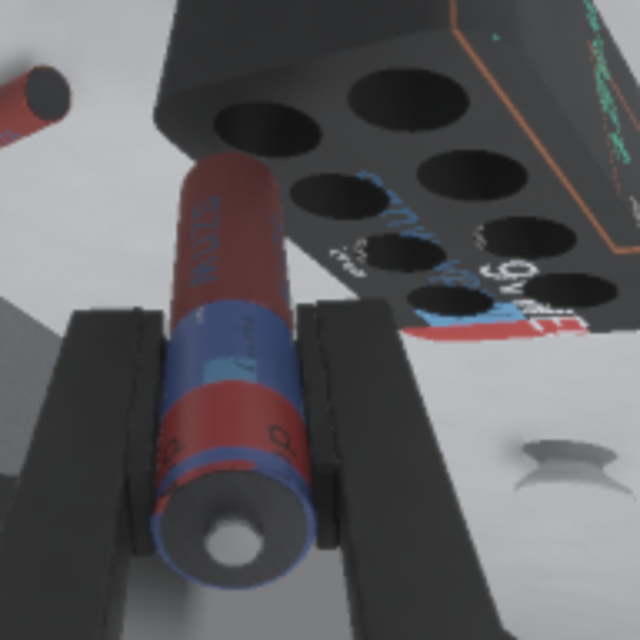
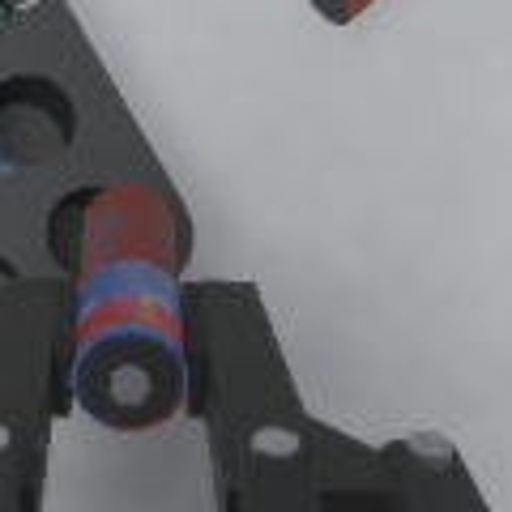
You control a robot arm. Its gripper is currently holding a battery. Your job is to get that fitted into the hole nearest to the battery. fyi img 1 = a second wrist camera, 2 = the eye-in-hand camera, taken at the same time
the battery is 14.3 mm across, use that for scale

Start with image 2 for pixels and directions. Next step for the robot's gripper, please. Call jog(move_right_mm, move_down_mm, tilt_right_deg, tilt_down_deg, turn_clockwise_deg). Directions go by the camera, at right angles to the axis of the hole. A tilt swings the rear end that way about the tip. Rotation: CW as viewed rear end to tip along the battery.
jog(-4.4, 0.1, 8, -31, 0)
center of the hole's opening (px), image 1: (267, 130)
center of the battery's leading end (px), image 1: (229, 195)
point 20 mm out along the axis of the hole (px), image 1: (253, 264)
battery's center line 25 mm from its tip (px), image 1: (231, 321)
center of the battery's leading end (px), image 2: (129, 224)
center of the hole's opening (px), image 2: (93, 233)
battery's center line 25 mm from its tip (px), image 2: (129, 291)
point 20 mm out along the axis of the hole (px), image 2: (111, 214)
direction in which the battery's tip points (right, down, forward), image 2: [0.00, -0.33, 0.94]
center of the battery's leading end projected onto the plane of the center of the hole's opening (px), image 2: (119, 233)
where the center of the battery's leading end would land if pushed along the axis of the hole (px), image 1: (238, 128)
